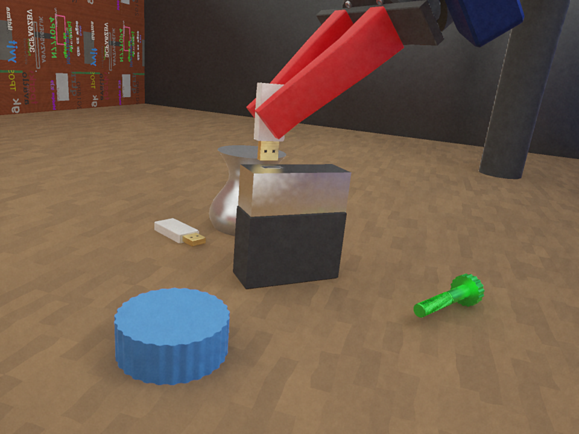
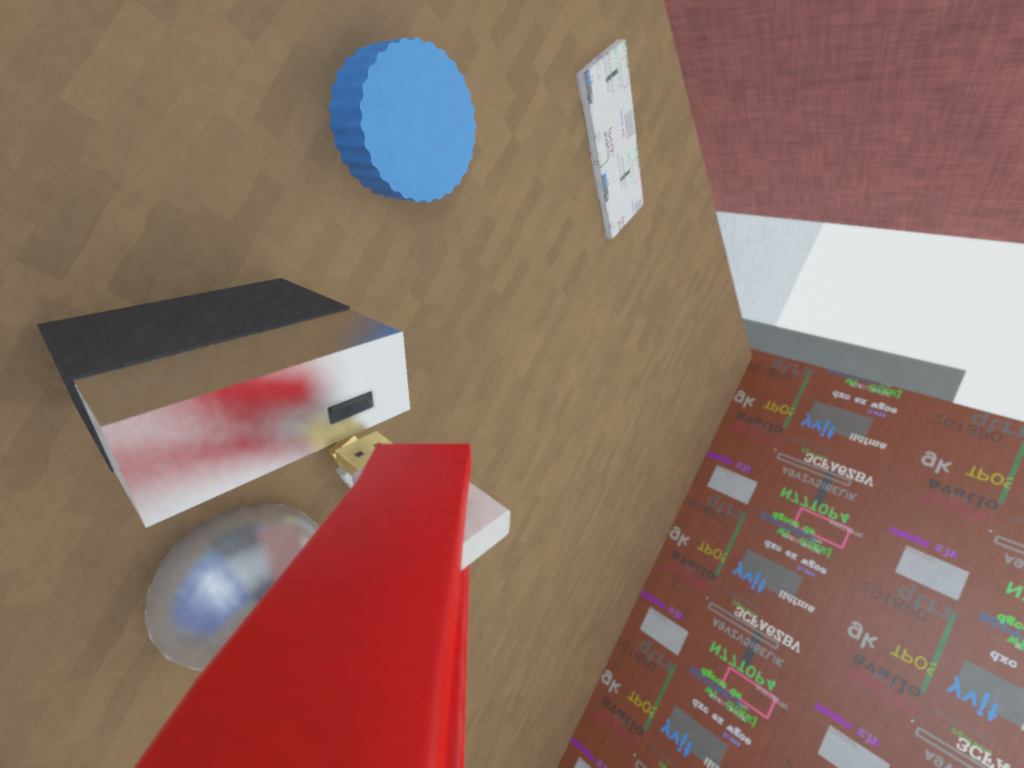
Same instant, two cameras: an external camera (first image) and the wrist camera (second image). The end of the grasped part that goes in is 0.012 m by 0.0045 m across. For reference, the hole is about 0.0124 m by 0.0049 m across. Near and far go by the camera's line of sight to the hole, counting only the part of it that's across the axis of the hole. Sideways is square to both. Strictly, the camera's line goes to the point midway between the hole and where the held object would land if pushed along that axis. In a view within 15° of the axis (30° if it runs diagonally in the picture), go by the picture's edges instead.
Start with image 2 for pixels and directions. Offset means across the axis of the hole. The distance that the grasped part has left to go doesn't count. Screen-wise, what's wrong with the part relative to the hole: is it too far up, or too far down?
It's too far down on the screen.
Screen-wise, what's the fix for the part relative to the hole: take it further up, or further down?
Take it further up on the screen.
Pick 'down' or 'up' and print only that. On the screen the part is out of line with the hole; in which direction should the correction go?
up
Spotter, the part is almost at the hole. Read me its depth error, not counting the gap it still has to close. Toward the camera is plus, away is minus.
-7.5 mm
